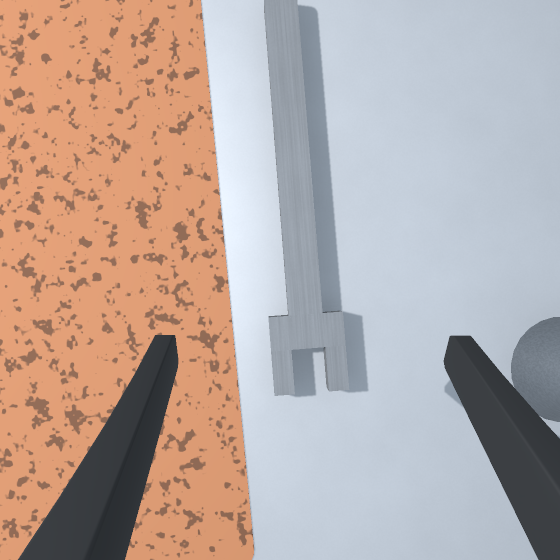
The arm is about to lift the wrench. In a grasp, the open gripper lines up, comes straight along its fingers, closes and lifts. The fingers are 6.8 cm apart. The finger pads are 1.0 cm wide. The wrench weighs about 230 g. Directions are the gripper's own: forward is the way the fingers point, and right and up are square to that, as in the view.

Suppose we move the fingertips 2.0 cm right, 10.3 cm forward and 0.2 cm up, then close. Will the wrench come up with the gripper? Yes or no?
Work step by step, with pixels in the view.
Open fingertips: (264, 207) and (411, 208)
Their height above the table: 0.5 cm
Way in: clear.
The fingers overlap it by 0.7 cm from their tips.
Width at the pads: 1.5 cm
Once gripped, the pads press on it head-on.
Weight: about 230 g
Center of mass: (296, 210)
The pads can hold that.
Answer: Yes
